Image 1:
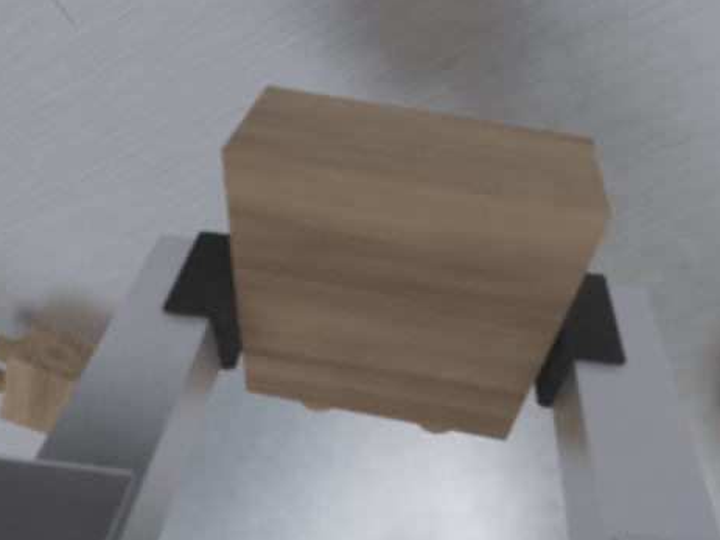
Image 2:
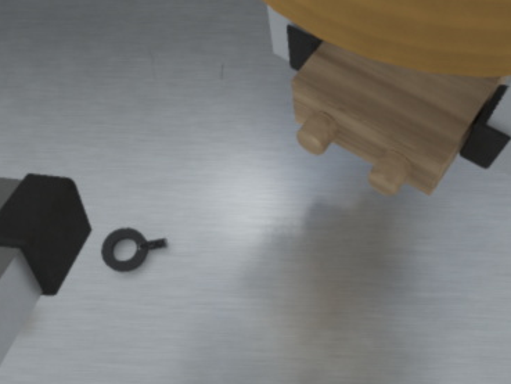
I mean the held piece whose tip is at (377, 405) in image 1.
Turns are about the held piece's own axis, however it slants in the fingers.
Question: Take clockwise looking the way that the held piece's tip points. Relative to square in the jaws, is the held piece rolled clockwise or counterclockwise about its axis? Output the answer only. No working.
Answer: clockwise
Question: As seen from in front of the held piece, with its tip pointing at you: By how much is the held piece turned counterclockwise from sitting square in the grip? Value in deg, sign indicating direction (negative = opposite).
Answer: +3.2
